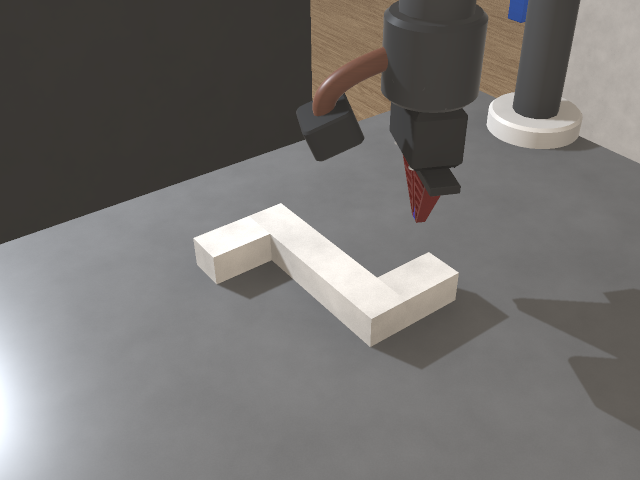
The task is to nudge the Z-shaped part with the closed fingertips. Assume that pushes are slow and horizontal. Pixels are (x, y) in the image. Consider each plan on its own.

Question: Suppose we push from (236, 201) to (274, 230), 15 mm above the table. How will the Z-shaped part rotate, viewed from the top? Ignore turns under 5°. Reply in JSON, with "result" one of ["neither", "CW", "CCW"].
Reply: {"result": "neither"}

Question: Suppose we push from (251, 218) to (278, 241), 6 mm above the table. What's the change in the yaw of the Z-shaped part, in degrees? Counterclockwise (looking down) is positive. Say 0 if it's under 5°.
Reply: 0

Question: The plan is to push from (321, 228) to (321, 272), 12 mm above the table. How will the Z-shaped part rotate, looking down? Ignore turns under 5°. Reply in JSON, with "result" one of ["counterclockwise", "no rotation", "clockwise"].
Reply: {"result": "counterclockwise"}

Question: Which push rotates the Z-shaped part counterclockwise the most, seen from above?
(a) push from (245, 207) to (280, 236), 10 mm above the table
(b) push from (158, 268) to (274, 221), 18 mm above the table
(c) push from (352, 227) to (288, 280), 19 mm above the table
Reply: (c)

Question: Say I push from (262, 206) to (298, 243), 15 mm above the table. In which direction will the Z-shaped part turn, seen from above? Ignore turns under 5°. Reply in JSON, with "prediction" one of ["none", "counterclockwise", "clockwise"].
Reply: {"prediction": "none"}

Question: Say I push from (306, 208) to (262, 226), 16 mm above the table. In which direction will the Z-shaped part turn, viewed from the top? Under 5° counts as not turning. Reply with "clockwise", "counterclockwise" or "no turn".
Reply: counterclockwise

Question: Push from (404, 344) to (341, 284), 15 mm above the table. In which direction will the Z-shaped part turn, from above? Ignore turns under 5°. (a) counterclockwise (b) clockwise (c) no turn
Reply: c

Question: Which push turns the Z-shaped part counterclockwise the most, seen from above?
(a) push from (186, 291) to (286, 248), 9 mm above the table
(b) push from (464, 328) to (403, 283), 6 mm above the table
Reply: (b)
